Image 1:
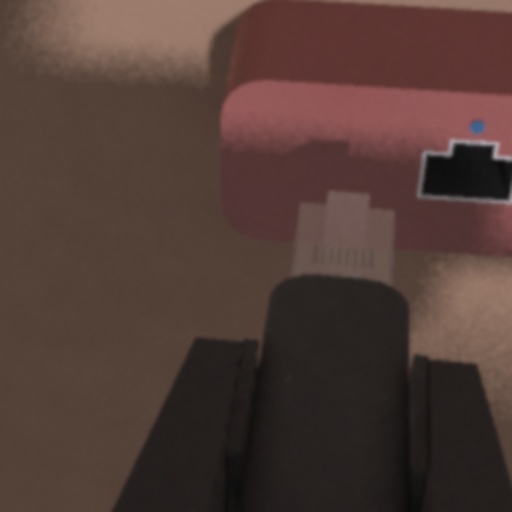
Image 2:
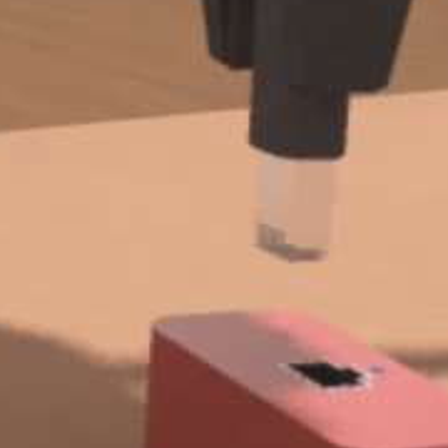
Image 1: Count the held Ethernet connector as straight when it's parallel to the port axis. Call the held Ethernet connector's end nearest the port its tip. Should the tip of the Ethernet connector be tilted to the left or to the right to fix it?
The tip should be tilted to the left.
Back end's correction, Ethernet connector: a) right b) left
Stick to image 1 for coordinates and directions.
a
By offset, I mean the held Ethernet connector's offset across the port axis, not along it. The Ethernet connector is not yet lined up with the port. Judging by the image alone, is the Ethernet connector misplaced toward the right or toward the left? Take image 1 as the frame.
Toward the left
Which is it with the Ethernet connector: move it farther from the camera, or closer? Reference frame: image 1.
Move it farther from the camera, 4 mm.
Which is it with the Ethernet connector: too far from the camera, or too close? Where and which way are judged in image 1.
Too close to the camera, 4 mm.
